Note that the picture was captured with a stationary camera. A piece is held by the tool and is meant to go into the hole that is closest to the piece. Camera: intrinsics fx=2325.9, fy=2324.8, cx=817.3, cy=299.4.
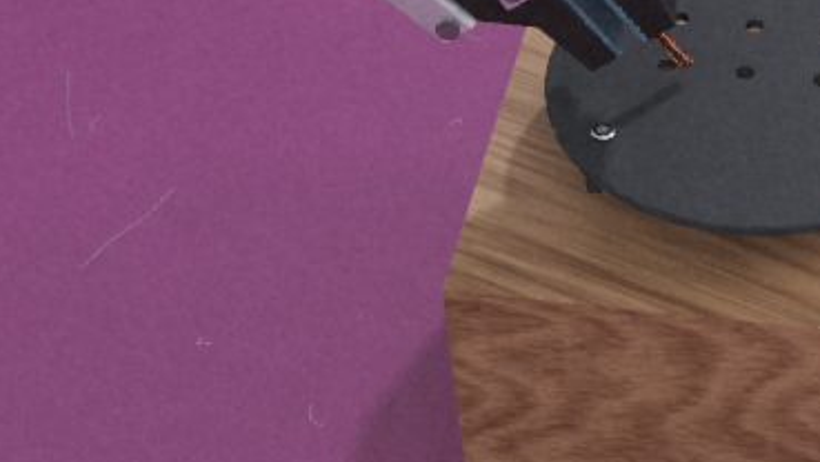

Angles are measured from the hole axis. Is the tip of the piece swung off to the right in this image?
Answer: Yes.

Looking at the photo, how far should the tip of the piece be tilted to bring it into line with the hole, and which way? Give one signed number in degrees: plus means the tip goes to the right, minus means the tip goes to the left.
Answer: -34.6°

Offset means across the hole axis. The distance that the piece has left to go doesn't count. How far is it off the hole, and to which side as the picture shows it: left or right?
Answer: 3.7 mm to the right

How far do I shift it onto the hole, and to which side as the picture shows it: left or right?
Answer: 3.7 mm to the left

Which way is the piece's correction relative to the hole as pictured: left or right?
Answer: Left

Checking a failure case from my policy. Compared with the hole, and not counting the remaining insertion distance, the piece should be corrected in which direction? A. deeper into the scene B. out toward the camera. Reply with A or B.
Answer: A
